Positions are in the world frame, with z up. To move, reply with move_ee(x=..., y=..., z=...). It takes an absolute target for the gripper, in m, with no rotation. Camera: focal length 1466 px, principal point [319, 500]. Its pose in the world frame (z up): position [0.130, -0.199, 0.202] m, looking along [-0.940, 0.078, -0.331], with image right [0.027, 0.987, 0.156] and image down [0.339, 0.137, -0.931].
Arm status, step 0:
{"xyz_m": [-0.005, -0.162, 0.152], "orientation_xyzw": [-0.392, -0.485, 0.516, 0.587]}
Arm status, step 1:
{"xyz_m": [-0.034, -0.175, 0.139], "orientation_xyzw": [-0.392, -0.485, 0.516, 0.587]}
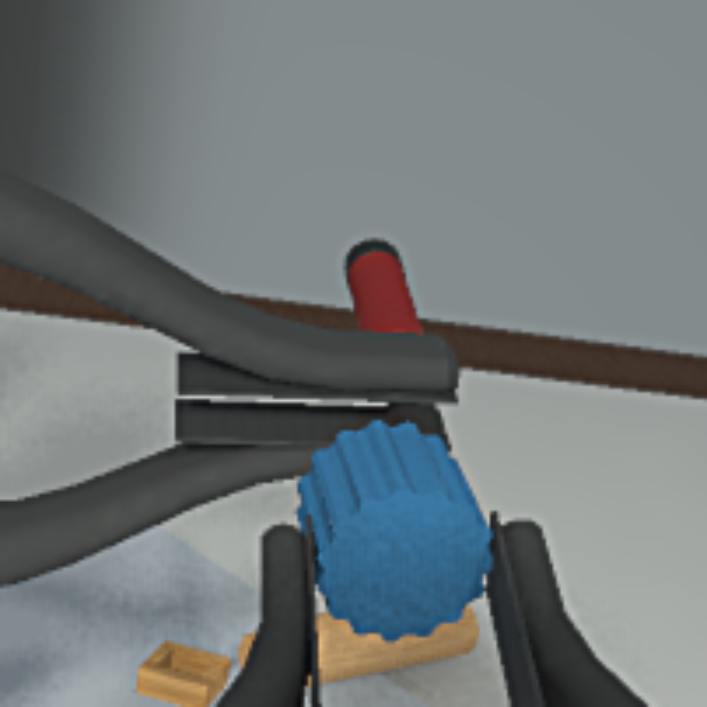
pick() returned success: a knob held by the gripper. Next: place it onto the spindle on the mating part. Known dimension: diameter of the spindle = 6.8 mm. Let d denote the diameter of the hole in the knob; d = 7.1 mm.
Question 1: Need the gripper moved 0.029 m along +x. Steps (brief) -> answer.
Now at [-0.034, -0.175, 0.139]
Move by [0.029, 0.000, 0.000]
x: -0.034 + 0.029 = -0.005
y: -0.175 + 0.000 = -0.175
z: 0.139 + 0.000 = 0.139
Answer: move_ee(x=-0.005, y=-0.175, z=0.139)
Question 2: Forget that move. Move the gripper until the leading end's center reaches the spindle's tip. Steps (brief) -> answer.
Now at [-0.034, -0.175, 0.139]
Move by [-0.012, 0.007, 0.003]
x: -0.034 - 0.012 = -0.046
y: -0.175 + 0.007 = -0.168
z: 0.139 + 0.003 = 0.142
Answer: move_ee(x=-0.046, y=-0.168, z=0.142)
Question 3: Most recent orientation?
[-0.392, -0.485, 0.516, 0.587]
